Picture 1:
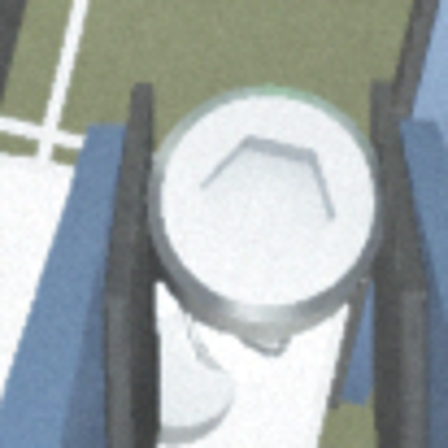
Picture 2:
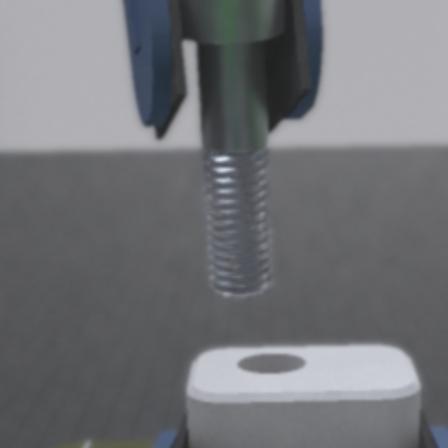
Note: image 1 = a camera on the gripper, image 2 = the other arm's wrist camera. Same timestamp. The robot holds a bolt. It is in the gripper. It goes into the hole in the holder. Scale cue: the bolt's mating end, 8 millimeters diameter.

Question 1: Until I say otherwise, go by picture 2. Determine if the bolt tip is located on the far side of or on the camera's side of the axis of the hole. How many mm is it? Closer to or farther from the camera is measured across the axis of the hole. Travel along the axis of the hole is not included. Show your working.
Tip at (241, 286), hole at (271, 363)
Gap along the axis ≈ 11.7 mm
Pushed straight in, it lands at (244, 377)
Its miss has a component of 13.1 px towards the camera
Scale that way ≈ 2.37 px/mm
Offset = 13.1 / 2.37 = 5.5 mm
Final answer: 5.5 mm to the camera's side
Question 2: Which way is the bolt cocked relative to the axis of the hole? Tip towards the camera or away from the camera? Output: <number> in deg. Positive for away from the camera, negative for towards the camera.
11
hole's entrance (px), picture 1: (171, 380)
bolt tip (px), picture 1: (237, 316)
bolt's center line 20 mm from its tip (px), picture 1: (251, 262)
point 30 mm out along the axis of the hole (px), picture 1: (154, 407)
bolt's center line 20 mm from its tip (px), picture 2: (233, 127)
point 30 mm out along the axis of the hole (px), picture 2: (266, 129)
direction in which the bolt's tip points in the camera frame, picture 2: [0.03, 0.87, 0.49]
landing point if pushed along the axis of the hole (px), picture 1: (239, 311)
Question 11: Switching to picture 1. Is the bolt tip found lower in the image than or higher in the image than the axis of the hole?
higher
